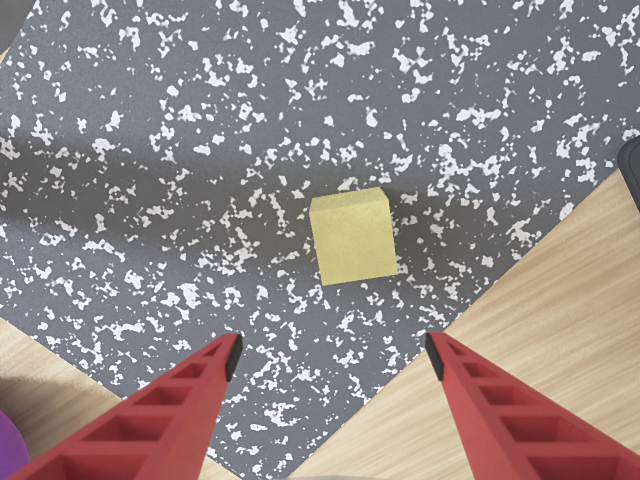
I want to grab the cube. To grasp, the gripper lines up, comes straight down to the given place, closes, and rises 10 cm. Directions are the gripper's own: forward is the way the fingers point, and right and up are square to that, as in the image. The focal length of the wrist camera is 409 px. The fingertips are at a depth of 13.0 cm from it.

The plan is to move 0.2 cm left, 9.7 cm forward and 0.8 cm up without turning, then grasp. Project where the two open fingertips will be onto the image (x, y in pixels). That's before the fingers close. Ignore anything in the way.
[275, 234] and [383, 233]

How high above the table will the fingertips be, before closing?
1.9 cm

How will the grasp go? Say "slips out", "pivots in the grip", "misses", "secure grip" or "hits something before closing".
hits something before closing
